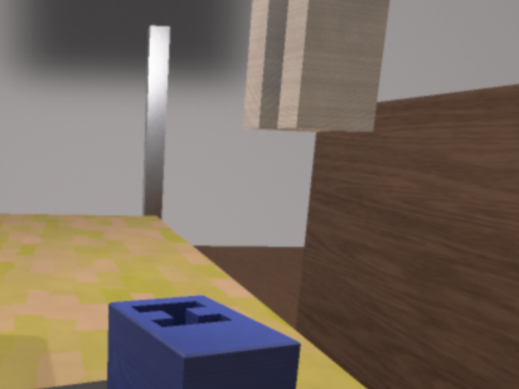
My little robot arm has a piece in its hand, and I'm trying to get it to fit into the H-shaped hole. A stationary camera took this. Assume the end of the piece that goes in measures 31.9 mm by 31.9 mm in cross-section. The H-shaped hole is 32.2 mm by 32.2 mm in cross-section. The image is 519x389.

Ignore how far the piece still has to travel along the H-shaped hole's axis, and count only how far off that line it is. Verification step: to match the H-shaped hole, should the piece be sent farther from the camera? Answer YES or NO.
YES
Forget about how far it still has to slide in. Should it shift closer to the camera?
No
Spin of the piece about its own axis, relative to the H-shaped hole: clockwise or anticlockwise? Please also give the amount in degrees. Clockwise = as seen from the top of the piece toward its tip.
Clockwise, 1 degree
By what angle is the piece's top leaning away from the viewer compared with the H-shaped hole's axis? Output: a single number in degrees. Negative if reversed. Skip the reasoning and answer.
0
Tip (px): x=305, y=130
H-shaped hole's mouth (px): x=180, y=313
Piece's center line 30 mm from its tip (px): x=314, y=39
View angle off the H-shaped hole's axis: 74 degrees
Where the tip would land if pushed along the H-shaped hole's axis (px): x=285, y=329
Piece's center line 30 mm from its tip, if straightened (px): x=314, y=39
